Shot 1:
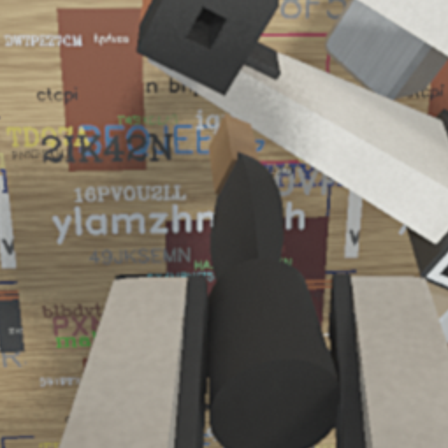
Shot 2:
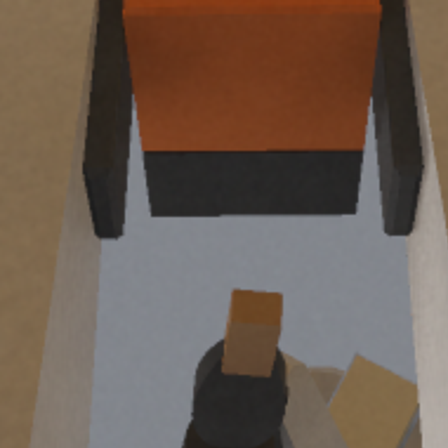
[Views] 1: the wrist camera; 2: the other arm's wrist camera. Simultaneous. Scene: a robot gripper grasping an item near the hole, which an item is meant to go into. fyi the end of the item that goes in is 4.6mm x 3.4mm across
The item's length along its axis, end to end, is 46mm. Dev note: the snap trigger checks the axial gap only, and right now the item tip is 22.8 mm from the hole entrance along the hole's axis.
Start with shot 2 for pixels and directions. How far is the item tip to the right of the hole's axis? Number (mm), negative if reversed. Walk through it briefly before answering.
Tip at (257, 307), hole at (252, 136)
Gap along the axis ≈ 22.8 mm
Pushed straight in, it lands at (256, 174)
Its miss has a component of 3.2 px to the right
Scale that way ≈ 13.22 px/mm
Offset = 3.2 / 13.22 = 0.2 mm
Answer: 0.2
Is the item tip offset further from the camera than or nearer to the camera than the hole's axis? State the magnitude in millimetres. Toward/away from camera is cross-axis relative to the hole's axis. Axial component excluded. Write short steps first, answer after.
Shot 2: tip at (257, 307), hole at (252, 136)
Shot 1: tip at (229, 134), hole at (206, 29)
Let g be the gap along the axis, d the offset away from shot 2's camera, and s the offset to the right in shot 2
s ≈ 0.2 mm
In shot 2 it looks 15.2 mm out along the axis: 0.54 g - 0.84 d = 15.2
In shot 1 it looks 2.9 mm across the axis (right is positive): -0.89 d - 0.45 s = 2.9
Solving: g = 22.9 mm, d = -3.4 mm
Answer: nearer, 3.4 mm
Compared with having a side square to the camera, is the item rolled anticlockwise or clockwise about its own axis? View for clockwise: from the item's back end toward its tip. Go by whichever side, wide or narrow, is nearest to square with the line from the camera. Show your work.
Across its tip, its midline runs from (231, 305) to (282, 309)
Square to the camera, that would run from (231, 301) to (282, 312)
So it's rolled about 8° clockwise
Answer: clockwise
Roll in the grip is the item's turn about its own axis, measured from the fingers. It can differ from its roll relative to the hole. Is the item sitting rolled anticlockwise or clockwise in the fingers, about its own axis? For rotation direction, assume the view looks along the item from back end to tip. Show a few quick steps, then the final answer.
Across its tip, its midline runs from (231, 305) to (282, 309)
Square in the fingers, that would run from (234, 294) to (279, 320)
So it's rolled about 27° clockwise
Answer: clockwise
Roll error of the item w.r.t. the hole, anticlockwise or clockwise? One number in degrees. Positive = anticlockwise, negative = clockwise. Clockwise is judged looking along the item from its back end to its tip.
4
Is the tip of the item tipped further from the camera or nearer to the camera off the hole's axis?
further
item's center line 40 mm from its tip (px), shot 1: (268, 362)
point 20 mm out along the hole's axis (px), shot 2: (254, 258)
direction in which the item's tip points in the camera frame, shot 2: [0.09, -0.65, -0.75]
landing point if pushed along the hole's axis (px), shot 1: (227, 42)
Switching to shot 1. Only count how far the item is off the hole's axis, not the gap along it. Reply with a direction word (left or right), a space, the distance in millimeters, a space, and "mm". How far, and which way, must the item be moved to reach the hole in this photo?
left 2.8 mm
